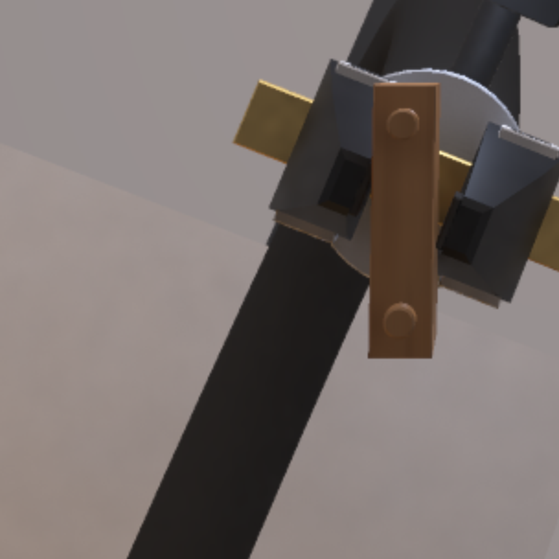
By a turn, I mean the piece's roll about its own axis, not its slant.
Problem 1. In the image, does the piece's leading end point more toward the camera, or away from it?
toward

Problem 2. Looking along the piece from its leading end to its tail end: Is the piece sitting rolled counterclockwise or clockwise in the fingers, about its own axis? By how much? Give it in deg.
counterclockwise, 21°

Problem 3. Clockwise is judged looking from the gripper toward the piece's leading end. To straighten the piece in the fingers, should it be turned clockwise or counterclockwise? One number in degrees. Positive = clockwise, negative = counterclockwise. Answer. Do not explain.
-21

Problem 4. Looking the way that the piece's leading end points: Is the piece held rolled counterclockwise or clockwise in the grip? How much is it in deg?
clockwise, 21°
